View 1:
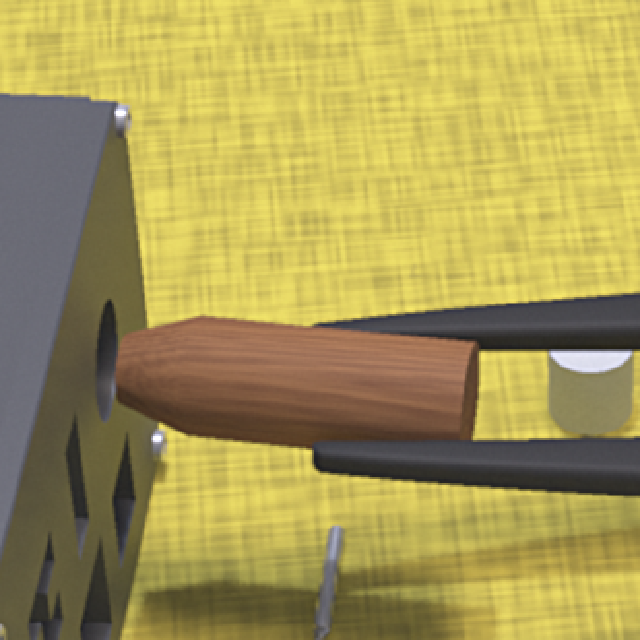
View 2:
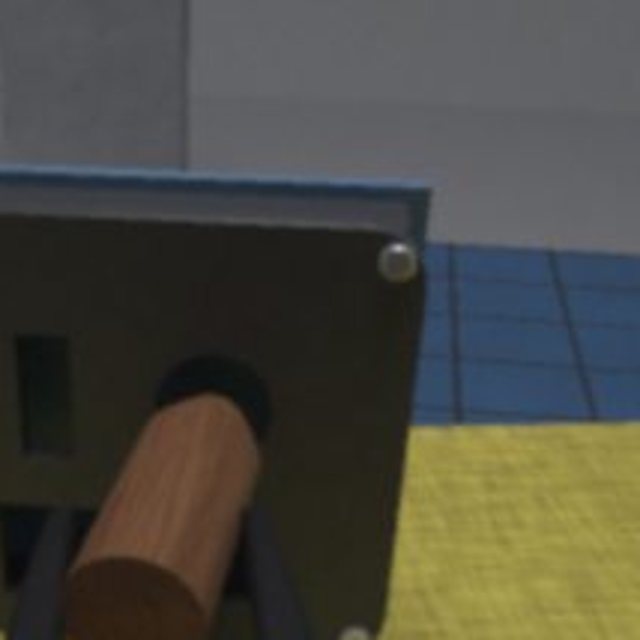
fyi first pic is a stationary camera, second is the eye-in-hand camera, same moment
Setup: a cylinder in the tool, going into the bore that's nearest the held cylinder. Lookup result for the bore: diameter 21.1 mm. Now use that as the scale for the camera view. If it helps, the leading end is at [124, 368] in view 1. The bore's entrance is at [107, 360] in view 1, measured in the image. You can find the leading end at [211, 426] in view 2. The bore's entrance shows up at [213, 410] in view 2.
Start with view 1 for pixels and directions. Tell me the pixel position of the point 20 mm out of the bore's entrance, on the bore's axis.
[223, 365]

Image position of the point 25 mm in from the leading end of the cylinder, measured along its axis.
[268, 383]

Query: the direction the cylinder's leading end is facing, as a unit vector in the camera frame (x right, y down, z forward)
[-0.99, -0.10, 0.14]

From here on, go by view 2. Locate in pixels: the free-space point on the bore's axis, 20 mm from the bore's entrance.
[200, 462]

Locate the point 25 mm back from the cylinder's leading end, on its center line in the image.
[183, 495]

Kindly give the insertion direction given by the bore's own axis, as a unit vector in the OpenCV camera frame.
[0.12, -0.54, 0.83]

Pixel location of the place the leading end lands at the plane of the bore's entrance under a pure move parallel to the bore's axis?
[213, 419]

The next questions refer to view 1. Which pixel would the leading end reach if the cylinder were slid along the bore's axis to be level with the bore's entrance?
[108, 368]

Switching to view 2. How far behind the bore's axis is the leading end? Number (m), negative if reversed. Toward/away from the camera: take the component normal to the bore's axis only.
0.002

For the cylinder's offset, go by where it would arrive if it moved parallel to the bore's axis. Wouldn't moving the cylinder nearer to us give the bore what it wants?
Yes

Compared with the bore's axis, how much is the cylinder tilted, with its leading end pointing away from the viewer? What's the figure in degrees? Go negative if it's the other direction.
-1

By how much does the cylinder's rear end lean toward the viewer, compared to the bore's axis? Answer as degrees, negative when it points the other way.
-1
